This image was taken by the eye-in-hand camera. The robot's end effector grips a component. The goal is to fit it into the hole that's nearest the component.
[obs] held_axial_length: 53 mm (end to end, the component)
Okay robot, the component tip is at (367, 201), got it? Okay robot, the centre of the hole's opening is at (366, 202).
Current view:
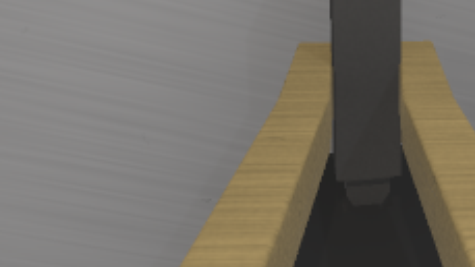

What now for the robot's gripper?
Roll the component 2 degrees anticlockwise, as seen from its back end. Then guide it straight in.
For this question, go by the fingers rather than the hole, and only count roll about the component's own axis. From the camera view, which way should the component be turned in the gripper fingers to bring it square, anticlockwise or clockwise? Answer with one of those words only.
clockwise
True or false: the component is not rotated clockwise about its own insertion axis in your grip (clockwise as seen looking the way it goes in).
True
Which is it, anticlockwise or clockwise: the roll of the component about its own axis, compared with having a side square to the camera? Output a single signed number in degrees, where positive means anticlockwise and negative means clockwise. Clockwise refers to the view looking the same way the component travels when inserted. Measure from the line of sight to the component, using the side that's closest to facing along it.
7
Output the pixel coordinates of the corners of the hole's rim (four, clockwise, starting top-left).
(340, 198), (389, 192), (393, 206), (343, 212)
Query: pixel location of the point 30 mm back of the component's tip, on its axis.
(365, 42)
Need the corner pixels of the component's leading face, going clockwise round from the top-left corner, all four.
(352, 199), (380, 196), (381, 203), (353, 205)
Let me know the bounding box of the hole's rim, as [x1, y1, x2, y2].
[340, 192, 393, 212]
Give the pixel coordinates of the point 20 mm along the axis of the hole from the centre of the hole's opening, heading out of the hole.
(365, 98)
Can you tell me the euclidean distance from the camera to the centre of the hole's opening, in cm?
17.3 cm
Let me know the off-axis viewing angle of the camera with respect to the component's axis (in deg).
53 degrees
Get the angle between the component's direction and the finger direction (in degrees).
90 degrees
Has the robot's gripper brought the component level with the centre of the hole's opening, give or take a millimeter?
Yes
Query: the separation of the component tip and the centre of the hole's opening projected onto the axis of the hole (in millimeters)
0.2 mm
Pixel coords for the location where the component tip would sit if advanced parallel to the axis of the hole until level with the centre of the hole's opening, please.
(367, 202)
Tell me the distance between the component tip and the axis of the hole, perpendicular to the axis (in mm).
0.1 mm
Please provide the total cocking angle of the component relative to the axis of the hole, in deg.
0 degrees
